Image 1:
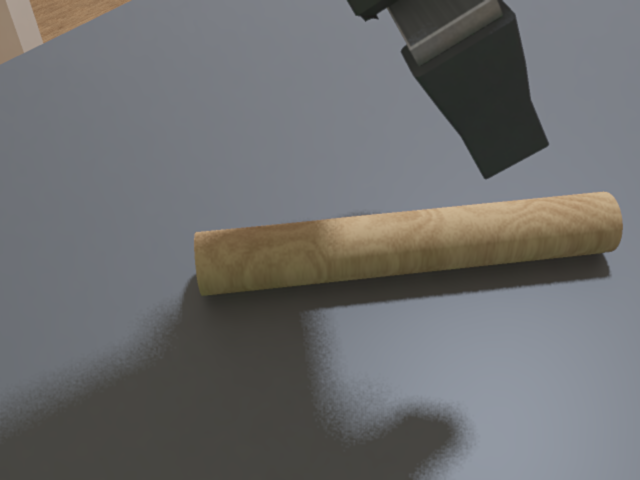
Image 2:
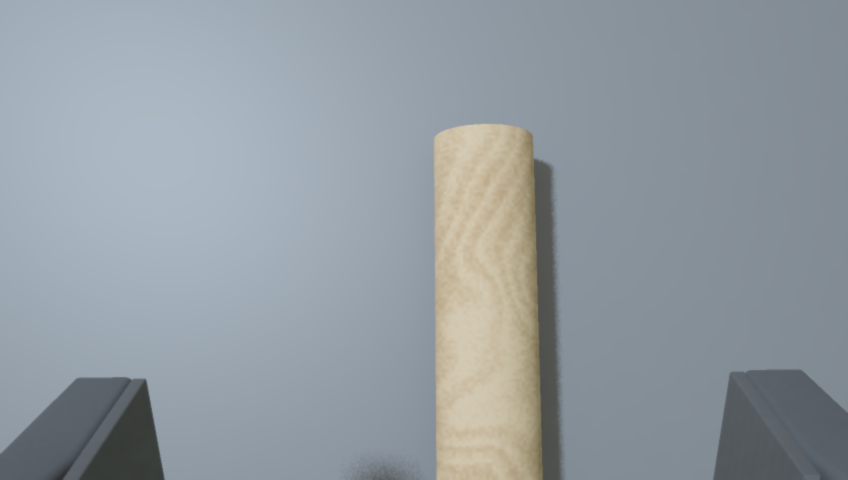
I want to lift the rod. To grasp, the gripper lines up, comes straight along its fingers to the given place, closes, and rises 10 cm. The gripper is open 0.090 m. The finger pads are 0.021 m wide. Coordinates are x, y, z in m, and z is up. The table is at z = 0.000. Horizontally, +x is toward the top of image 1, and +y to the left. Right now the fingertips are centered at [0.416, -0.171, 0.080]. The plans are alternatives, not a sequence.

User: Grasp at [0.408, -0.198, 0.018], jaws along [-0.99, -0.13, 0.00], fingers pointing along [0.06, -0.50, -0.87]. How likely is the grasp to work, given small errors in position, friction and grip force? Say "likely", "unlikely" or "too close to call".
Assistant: likely

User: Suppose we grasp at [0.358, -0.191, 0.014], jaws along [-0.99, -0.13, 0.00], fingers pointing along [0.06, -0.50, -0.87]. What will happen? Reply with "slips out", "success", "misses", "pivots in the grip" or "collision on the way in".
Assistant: collision on the way in

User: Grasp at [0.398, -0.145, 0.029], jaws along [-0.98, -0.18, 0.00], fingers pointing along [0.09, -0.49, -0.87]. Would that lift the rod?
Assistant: No.

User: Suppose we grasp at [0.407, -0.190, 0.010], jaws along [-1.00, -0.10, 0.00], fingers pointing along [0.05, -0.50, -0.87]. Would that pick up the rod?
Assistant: Yes.

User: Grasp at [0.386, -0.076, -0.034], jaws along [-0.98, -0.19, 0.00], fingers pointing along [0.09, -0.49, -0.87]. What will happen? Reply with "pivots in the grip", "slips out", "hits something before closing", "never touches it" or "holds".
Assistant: hits something before closing

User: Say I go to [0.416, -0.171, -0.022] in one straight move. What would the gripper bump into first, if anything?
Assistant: The table

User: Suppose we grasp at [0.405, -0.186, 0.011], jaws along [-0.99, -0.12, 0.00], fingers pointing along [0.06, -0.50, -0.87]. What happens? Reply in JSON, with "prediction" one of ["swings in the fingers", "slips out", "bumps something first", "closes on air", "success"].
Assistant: {"prediction": "success"}

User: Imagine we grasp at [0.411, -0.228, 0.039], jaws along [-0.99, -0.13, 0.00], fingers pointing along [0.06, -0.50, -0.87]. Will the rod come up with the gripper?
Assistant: No.

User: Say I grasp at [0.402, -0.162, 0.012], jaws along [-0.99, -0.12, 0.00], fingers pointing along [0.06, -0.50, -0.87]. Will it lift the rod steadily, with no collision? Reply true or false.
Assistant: true

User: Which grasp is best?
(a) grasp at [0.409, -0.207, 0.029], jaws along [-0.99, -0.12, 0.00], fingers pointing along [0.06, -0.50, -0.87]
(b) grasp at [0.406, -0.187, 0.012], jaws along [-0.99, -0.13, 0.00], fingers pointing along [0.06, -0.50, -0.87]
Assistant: (b)

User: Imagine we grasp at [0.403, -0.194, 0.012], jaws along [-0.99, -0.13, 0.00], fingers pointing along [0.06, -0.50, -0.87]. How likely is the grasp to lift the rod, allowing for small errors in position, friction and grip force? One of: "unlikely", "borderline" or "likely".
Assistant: likely
